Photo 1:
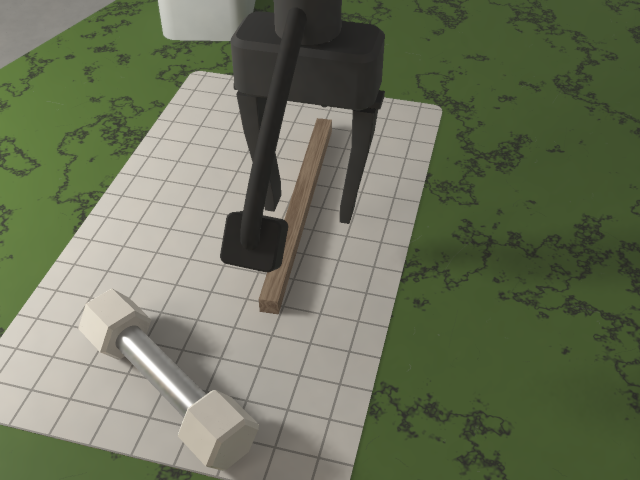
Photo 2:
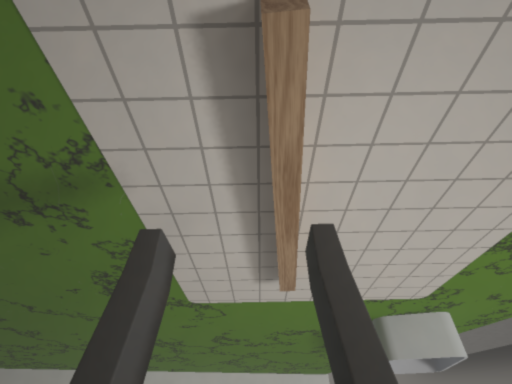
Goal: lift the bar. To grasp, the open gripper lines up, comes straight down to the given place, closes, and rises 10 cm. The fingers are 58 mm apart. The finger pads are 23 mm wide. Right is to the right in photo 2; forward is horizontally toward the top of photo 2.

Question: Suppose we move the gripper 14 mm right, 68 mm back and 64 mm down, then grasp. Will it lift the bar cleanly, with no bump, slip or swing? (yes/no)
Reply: yes

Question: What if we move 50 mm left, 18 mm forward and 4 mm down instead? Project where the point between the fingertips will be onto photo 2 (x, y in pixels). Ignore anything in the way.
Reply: (103, 208)

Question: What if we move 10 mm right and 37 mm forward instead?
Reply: (265, 182)

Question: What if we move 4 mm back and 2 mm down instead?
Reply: (238, 241)

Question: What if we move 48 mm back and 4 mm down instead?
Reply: (242, 276)

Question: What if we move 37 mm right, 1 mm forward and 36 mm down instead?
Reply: (314, 173)

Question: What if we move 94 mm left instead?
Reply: (12, 244)
